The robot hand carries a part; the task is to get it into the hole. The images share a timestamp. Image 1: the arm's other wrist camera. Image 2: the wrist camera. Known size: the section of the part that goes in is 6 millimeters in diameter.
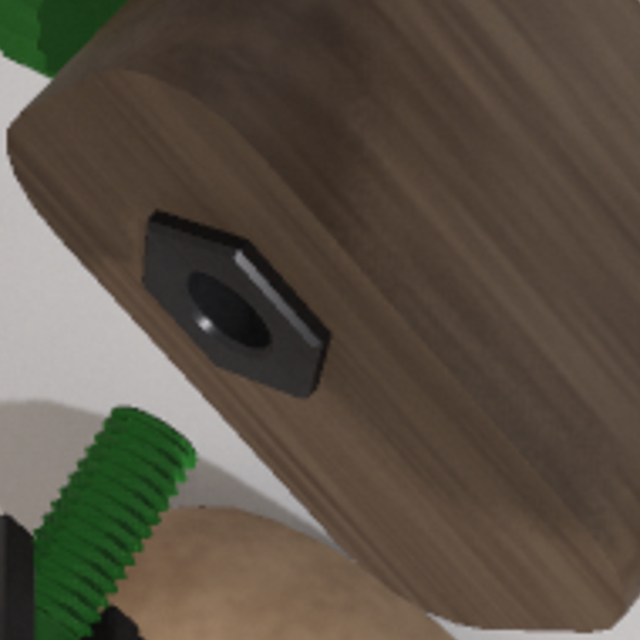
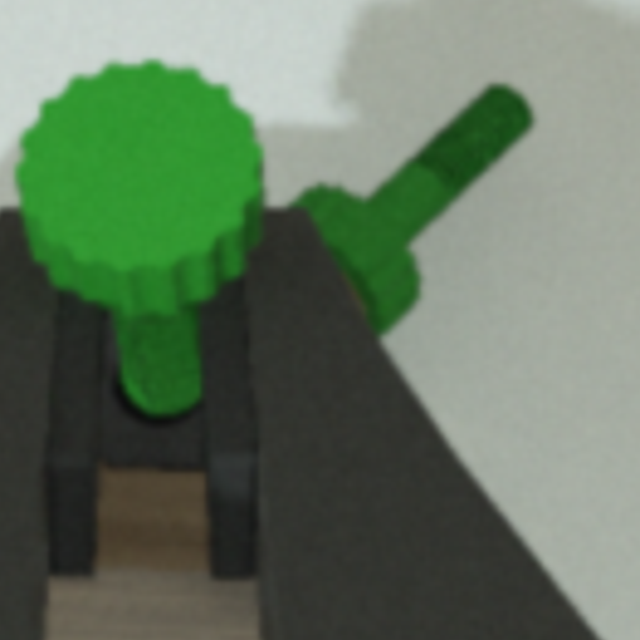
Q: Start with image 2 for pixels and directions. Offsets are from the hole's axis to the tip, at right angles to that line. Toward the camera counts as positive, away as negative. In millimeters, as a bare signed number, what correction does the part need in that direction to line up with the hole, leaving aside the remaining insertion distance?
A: -4
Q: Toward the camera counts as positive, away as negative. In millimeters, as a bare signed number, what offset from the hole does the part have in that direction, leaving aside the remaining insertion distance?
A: 4
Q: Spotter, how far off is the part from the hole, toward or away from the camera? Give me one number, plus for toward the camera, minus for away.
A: +4 mm
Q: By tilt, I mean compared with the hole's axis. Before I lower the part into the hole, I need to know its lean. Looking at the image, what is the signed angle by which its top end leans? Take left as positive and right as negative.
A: 9°
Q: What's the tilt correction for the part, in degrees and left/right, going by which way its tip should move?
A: 9° left
